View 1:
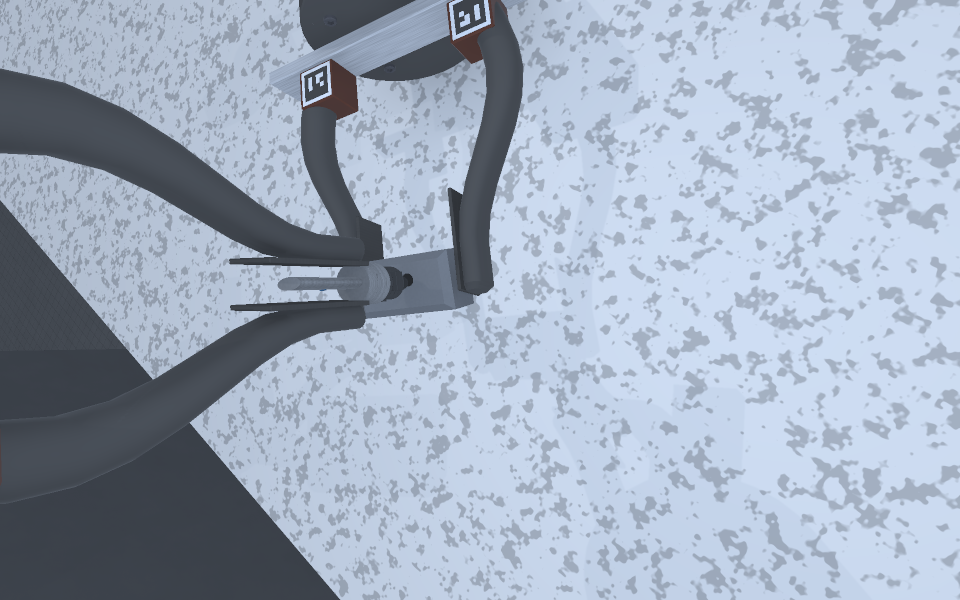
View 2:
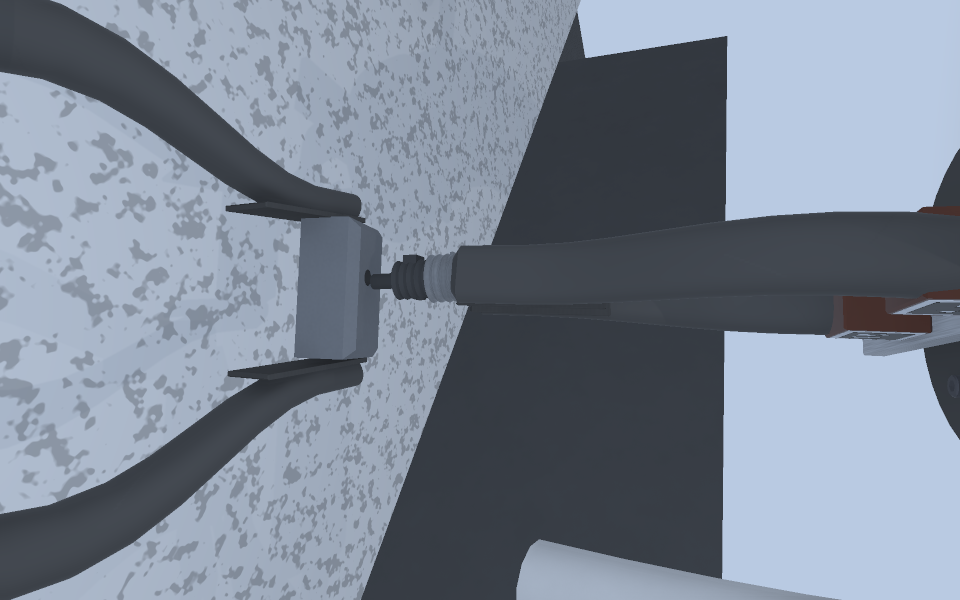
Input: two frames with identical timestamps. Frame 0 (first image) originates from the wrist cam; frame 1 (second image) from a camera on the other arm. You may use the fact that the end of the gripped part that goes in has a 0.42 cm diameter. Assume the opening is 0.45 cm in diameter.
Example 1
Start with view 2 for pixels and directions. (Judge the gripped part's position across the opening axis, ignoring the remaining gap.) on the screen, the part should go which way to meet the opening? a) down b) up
b
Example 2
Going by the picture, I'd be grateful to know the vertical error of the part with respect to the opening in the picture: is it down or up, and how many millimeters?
Down, 1.1 mm
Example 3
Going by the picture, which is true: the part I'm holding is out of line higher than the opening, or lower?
lower
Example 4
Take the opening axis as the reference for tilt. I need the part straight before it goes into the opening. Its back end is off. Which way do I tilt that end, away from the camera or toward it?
Away from the camera.
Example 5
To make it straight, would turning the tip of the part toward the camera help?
Yes
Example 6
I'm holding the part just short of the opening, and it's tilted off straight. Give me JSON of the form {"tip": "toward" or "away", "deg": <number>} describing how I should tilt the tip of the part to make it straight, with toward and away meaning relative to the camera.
{"tip": "toward", "deg": 6}
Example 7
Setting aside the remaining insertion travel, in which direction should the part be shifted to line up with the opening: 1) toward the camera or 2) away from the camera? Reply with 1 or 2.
1
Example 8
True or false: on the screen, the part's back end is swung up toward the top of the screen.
True
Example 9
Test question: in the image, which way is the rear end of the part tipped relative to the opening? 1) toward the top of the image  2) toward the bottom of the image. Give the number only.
1
